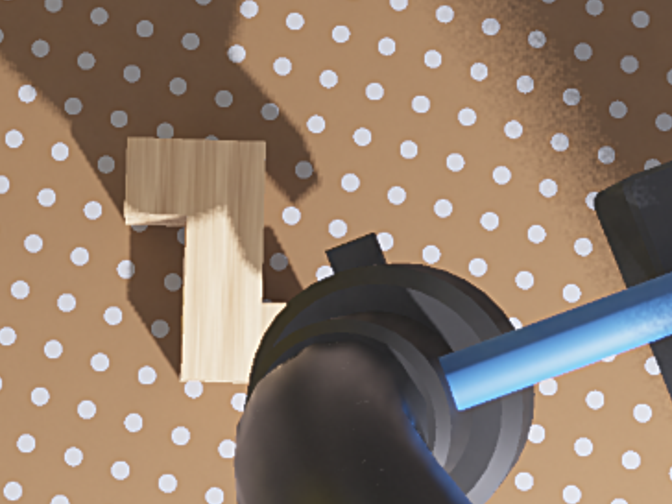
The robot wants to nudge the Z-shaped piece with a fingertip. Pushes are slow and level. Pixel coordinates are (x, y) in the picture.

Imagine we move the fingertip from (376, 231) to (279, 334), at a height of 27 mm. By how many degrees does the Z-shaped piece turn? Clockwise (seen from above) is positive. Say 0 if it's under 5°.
25
